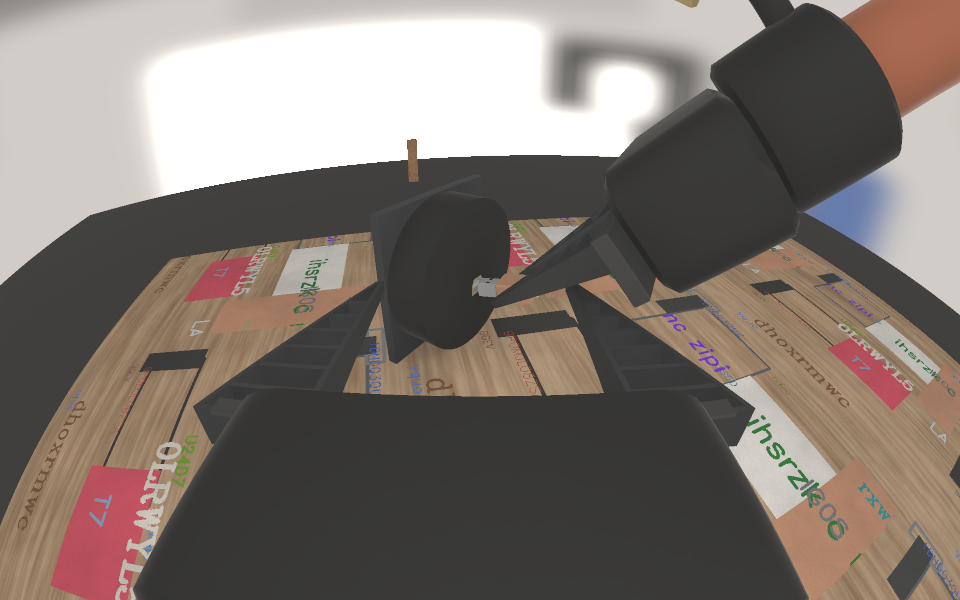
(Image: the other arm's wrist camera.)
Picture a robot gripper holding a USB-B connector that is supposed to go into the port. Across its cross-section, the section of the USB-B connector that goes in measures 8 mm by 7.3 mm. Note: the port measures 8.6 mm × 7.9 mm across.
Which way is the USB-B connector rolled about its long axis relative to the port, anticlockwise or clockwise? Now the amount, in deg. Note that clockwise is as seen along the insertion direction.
Unclear from this view: somewhere between 11° clockwise and 20° anticlockwise. I'd look again from closer, or from another side.

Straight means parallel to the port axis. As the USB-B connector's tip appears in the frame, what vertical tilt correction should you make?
Tip tilted up

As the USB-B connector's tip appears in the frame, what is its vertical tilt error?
Tip tilted down
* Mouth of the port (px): (477, 284)
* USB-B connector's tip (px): (480, 286)
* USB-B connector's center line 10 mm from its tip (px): (497, 287)
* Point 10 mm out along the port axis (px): (493, 290)
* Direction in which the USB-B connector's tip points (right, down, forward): [-0.88, -0.07, 0.47]
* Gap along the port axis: 3.2 mm
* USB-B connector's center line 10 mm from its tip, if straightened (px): (497, 291)
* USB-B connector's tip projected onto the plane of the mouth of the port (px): (476, 284)
